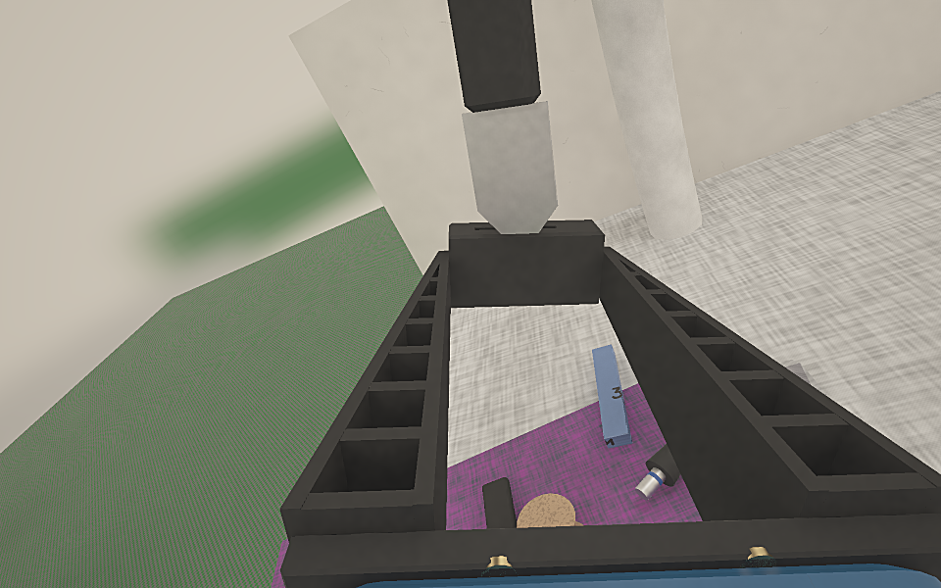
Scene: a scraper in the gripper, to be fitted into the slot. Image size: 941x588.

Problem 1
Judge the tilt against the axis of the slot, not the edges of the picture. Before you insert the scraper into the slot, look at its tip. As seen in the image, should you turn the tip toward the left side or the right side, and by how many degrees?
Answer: The left side, 8.4 degrees
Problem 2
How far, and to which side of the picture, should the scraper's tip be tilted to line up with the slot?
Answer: 8.4° to the left
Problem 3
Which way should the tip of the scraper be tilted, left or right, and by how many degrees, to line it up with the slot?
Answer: Left, 8.4 degrees
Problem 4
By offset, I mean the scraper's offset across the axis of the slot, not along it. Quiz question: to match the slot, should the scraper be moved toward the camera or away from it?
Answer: Away from it
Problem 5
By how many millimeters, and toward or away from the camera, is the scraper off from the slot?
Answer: 13.9 mm toward the camera.
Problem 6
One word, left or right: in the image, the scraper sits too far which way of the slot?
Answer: right
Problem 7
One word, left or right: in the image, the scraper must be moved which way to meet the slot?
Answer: left
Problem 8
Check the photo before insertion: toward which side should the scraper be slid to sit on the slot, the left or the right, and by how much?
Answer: The left, 1.5 mm
